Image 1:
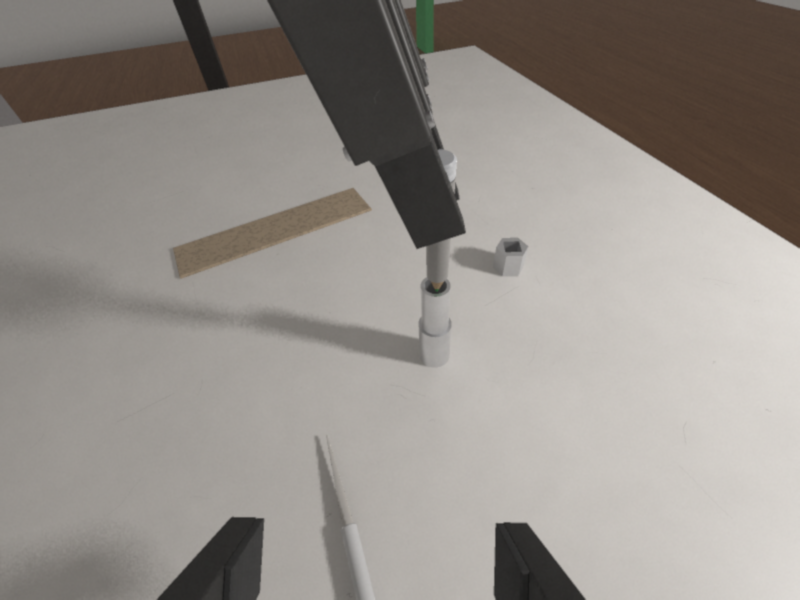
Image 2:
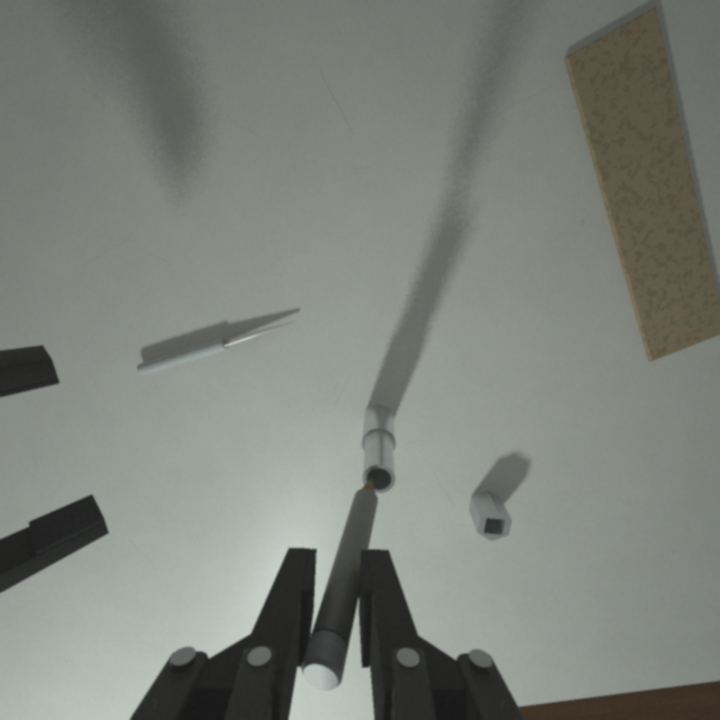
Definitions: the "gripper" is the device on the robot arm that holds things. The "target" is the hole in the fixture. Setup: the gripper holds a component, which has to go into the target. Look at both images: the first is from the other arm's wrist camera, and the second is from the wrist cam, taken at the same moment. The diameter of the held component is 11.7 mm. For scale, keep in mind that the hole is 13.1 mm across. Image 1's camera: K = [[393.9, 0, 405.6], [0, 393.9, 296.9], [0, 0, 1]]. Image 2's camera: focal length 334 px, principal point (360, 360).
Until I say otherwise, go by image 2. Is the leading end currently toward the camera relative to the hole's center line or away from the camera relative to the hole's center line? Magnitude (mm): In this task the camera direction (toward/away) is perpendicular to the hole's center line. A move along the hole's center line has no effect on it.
away, 0.2 mm

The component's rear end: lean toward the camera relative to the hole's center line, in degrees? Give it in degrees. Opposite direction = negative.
0

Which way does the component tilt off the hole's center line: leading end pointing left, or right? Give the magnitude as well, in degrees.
right, 8°

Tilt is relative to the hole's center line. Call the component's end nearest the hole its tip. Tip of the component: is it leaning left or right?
Right.

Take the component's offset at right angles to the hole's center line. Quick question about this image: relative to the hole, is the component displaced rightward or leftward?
It's displaced leftward.
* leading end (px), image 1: (436, 290)
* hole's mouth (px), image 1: (435, 285)
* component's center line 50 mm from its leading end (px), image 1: (438, 227)
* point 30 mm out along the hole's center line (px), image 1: (436, 245)
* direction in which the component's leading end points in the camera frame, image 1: [0.04, 0.56, 0.83]
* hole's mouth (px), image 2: (378, 479)
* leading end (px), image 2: (371, 479)
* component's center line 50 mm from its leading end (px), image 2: (350, 561)
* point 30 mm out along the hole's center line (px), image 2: (379, 522)
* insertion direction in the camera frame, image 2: [0.05, -0.28, 0.96]
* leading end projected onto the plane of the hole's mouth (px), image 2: (371, 479)
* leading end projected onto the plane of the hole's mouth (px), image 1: (436, 290)

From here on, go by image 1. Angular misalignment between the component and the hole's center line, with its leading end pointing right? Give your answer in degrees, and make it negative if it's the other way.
-1
